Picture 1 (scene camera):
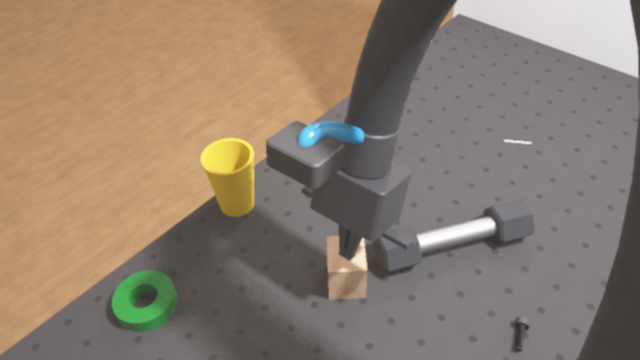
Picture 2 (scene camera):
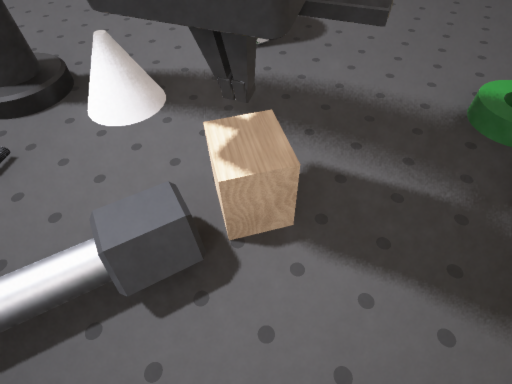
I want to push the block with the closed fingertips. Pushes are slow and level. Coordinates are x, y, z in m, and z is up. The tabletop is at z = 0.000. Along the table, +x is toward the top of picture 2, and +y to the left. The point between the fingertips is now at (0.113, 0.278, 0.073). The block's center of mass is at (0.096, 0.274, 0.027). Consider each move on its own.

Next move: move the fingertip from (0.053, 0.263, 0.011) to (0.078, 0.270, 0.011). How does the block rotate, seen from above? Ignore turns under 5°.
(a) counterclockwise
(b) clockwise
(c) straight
c

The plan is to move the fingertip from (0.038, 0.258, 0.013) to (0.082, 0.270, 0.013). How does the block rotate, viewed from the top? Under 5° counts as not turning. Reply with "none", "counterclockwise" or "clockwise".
none

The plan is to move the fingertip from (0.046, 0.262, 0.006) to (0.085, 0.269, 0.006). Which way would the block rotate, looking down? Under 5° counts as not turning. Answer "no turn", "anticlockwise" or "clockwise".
no turn
